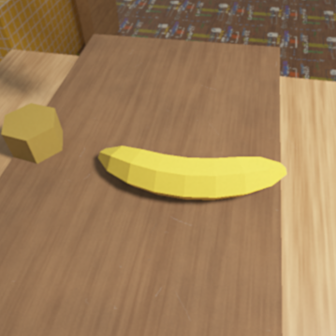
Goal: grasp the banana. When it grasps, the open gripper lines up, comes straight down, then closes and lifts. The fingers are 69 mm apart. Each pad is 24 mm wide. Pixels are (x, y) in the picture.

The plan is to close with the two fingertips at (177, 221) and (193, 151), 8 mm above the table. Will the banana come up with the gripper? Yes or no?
Yes
